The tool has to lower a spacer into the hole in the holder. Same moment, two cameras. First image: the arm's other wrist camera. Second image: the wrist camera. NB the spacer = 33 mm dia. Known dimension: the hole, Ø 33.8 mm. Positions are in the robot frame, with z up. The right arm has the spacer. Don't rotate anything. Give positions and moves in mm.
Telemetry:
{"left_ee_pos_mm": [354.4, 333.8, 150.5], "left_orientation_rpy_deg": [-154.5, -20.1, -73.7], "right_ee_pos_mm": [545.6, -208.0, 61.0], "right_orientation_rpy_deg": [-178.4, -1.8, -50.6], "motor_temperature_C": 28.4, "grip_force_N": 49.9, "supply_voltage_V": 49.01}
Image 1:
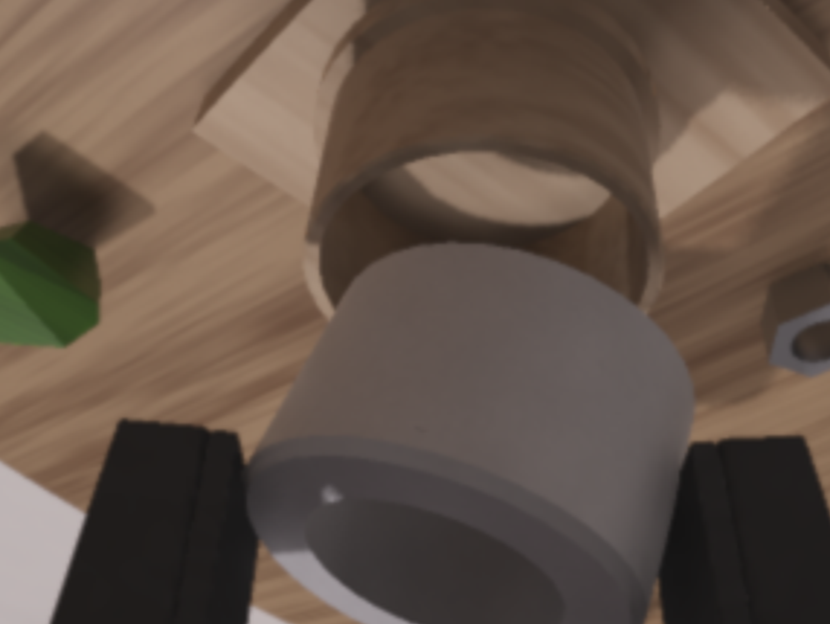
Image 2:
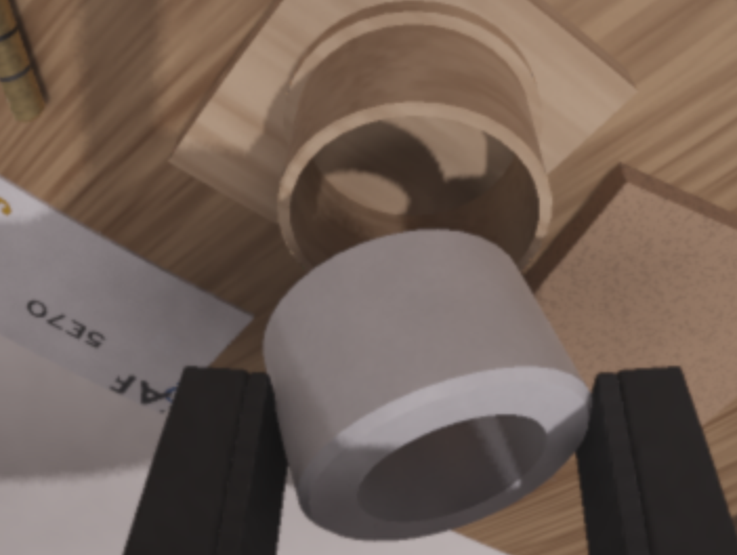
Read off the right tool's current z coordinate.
61.0
